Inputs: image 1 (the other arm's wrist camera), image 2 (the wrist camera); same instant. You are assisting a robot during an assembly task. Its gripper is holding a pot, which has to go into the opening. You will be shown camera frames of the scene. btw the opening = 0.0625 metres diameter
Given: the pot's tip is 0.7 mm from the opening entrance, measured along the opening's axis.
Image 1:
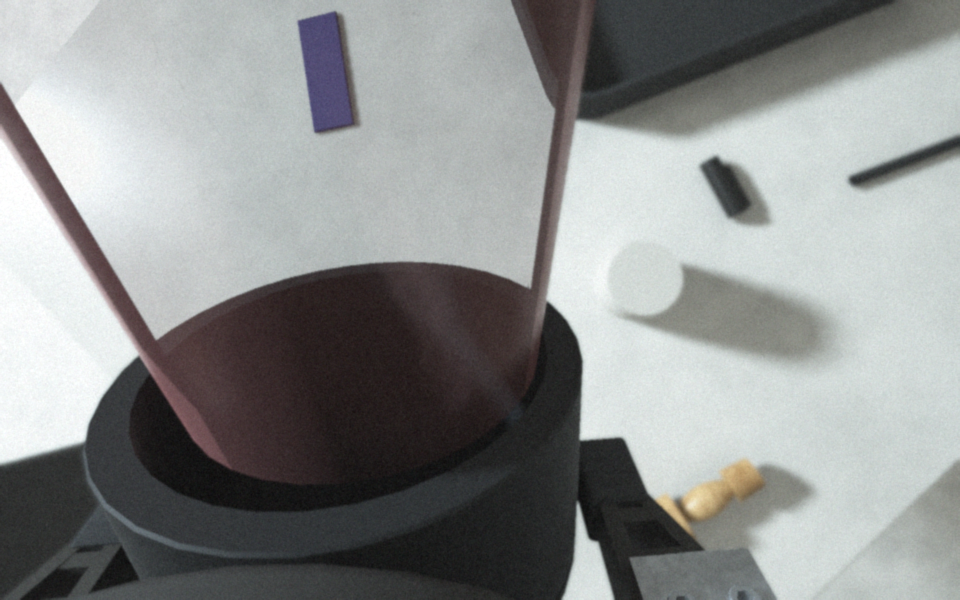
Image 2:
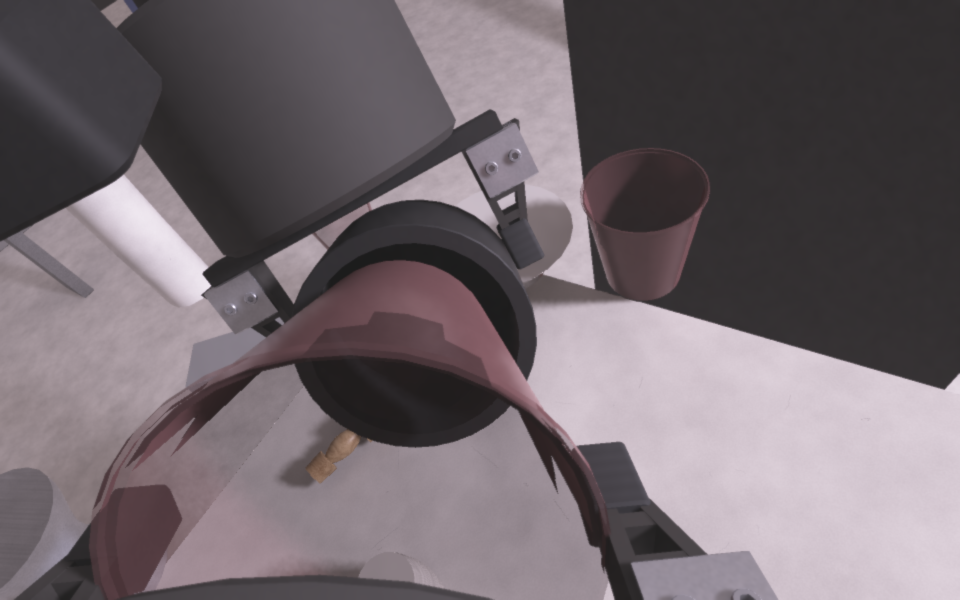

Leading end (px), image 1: (368, 355)
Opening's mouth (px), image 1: (350, 353)
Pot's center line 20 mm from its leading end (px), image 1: (346, 235)
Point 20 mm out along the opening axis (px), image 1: (327, 236)
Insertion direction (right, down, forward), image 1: [0.05, 0.88, 0.47]
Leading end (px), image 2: (402, 345)
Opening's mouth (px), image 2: (415, 345)
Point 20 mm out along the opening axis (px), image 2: (411, 377)
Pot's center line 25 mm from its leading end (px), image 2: (394, 388)
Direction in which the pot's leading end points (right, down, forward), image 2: [-0.06, -0.35, 0.93]
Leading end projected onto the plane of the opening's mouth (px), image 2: (402, 344)
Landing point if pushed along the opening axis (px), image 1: (368, 358)

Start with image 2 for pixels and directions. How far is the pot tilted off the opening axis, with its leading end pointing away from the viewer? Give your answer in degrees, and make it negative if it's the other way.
0

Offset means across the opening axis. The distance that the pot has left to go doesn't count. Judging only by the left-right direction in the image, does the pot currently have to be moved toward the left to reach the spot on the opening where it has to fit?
No

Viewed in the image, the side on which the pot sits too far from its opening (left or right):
Left

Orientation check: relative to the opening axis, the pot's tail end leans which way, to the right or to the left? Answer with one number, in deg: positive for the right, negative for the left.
0
